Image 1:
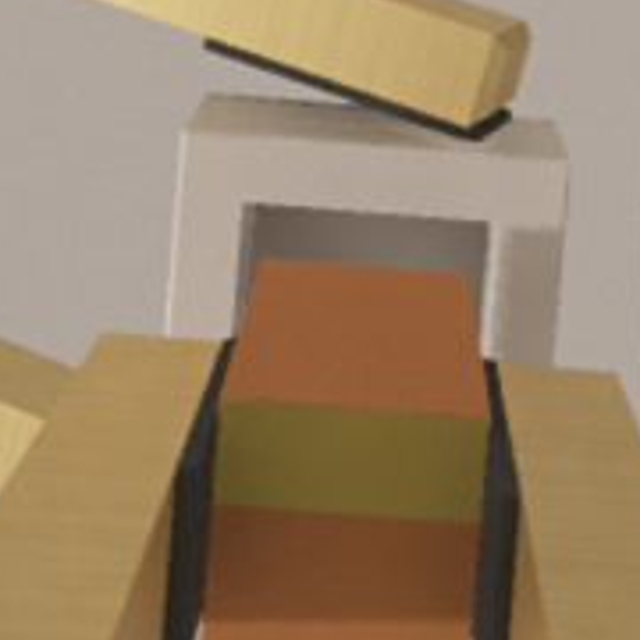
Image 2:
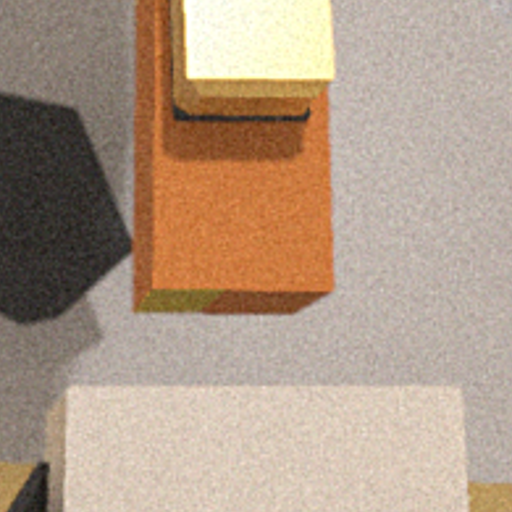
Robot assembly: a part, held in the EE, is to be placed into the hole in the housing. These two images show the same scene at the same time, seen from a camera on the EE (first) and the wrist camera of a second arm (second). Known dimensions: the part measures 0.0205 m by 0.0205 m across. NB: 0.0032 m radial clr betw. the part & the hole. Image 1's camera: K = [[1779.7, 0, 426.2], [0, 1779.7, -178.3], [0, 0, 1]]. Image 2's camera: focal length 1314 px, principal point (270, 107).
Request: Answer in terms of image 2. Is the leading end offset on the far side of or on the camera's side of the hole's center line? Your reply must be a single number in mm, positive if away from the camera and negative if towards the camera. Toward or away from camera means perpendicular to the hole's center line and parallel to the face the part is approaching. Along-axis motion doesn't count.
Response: 0
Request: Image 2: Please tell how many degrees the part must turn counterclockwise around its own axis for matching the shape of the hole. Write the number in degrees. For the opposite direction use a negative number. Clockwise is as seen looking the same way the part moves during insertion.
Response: 0
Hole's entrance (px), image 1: (360, 340)
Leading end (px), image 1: (357, 369)
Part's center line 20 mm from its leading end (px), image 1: (351, 443)
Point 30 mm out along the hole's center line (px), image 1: (352, 445)
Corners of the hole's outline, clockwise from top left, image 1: (242, 201), (500, 222), (478, 478), (221, 458)
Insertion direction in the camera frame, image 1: [-0.01, -0.02, 1.00]
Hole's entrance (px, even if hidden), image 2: (233, 399)
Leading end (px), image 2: (228, 303)
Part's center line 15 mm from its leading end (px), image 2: (227, 179)
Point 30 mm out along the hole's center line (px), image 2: (231, 148)
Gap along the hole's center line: 11 mm
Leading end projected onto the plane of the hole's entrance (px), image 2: (229, 399)
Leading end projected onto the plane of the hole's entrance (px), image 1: (360, 334)
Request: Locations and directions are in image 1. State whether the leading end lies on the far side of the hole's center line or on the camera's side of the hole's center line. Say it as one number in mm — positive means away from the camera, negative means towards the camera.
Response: -1
